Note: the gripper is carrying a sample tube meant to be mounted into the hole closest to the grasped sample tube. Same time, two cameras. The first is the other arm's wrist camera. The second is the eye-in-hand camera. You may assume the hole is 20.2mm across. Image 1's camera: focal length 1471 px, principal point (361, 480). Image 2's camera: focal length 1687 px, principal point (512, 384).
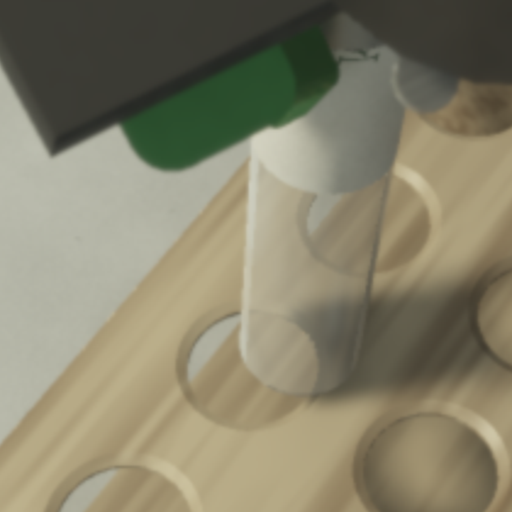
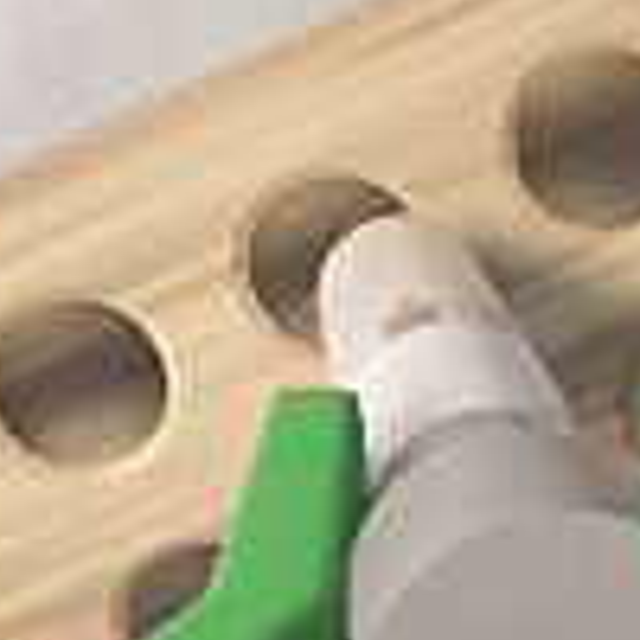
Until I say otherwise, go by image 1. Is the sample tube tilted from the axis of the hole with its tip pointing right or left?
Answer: Left
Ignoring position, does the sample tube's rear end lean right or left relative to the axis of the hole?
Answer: Right
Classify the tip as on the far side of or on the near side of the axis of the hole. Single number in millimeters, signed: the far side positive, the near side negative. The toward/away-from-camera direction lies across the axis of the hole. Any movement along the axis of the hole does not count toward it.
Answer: 0.6
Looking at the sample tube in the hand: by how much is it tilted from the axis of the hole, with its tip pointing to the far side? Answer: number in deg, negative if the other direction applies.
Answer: -3
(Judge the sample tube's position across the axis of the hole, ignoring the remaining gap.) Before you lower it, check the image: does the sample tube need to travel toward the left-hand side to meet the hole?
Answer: Yes
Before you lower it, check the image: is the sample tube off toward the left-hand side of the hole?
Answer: No
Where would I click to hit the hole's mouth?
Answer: (252, 362)
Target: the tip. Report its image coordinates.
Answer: (299, 348)
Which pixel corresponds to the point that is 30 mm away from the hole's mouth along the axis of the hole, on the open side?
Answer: (240, 252)
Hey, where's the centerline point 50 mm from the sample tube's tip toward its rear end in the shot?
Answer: (327, 124)
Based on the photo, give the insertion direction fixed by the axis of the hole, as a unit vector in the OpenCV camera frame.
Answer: [-0.01, 0.43, 0.90]
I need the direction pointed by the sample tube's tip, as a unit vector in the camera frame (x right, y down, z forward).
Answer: [-0.10, 0.47, 0.88]
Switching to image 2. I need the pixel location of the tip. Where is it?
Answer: (400, 295)
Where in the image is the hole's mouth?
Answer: (338, 266)
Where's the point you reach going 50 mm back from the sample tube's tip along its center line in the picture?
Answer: (455, 435)
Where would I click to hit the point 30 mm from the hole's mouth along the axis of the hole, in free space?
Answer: (322, 335)
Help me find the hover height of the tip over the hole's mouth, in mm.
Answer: 2.3 mm
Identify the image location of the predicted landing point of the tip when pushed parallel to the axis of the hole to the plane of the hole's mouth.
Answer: (400, 290)
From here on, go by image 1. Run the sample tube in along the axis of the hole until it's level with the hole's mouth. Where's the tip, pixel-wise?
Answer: (300, 355)
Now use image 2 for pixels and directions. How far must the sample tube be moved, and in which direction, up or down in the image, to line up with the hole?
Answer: 2.8 mm up
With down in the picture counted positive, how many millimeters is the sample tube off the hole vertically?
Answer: 2.8 mm
